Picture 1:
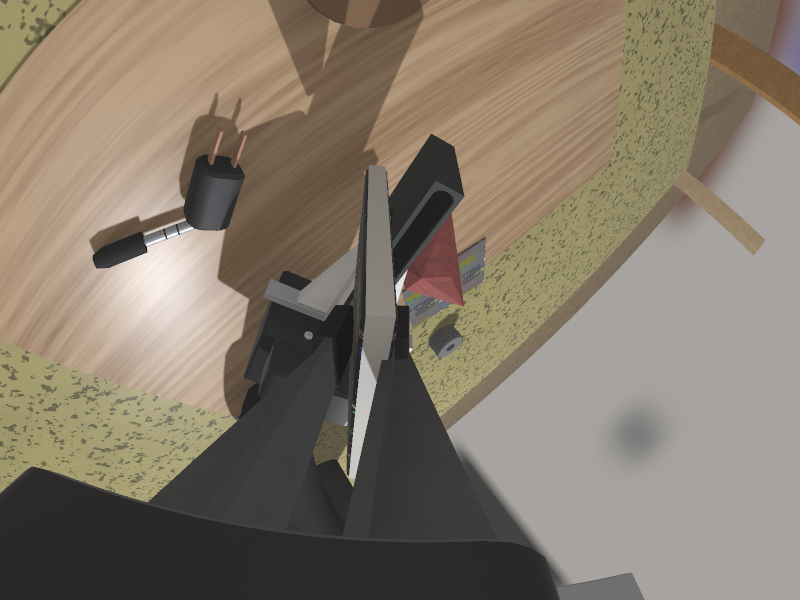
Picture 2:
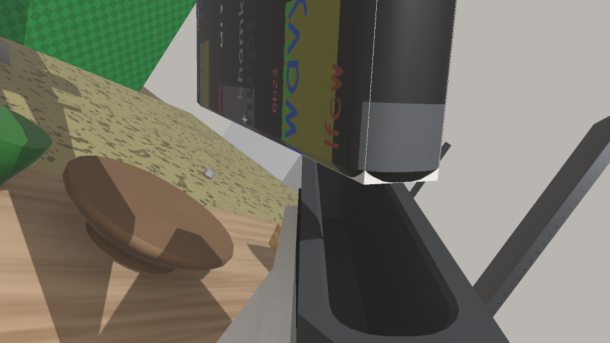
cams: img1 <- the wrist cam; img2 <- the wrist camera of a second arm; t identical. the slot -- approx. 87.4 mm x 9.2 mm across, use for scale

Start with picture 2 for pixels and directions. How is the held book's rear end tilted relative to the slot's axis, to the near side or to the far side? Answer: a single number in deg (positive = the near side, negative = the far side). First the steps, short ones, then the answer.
If it were straight, the held book would be seen about 79° from end-on
It's seen about 84° from end-on
Its rear end leans 84 - 79 = 5° to the far side, so its leading end points to the near side
=> -5

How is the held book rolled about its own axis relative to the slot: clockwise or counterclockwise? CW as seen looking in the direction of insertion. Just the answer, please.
counterclockwise

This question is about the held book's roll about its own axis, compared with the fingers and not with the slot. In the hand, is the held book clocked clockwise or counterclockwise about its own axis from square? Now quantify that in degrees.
clockwise, 9 degrees

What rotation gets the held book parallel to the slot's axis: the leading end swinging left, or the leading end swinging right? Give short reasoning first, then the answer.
Leading end at [255, 123]
10 mm back along its center line: [256, 60]
If it were straight, that would be at [253, 60]
The difference has a component of 2.7 px right
At about 6.29 px/mm, that's 2.7 / 6.29 = 0.4 mm
Its rear end leans asin(0.4 / 10) = 2° that way, so its leading end points left
=> right
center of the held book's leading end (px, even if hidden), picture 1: [366, 256]
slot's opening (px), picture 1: [394, 263]
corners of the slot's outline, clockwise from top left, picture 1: [436, 189], [455, 199], [363, 319], [348, 313]
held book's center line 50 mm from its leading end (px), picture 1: [365, 340]
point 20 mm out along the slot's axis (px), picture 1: [393, 293]
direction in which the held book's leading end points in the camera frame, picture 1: [-0.06, -0.66, 0.75]
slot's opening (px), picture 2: [344, 157]
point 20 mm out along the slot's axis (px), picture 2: [347, 31]
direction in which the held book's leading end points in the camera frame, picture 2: [-0.04, 0.98, 0.19]
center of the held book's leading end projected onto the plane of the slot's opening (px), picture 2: [256, 155]
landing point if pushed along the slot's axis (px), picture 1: [367, 249]
